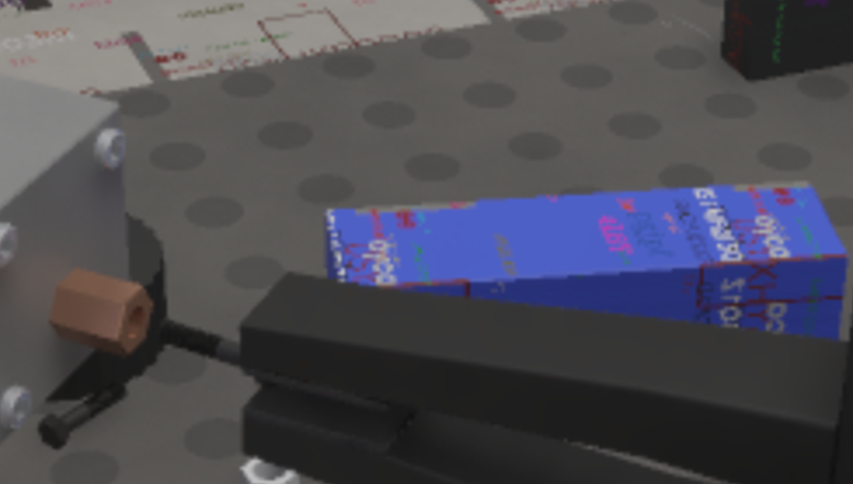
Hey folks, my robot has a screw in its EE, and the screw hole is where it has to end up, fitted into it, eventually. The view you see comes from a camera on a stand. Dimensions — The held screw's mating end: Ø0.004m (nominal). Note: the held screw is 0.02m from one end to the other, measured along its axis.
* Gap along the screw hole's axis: 5.1 mm
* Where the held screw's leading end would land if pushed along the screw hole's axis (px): [135, 322]
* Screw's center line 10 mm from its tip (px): [219, 348]
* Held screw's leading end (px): [163, 330]
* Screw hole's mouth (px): [135, 321]

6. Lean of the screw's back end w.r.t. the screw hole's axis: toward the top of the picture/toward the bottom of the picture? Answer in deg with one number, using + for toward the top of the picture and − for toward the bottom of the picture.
-2

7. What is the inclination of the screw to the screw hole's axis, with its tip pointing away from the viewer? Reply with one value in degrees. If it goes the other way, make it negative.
-2
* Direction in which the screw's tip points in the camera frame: [-0.93, -0.27, 0.26]
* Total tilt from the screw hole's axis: 3°
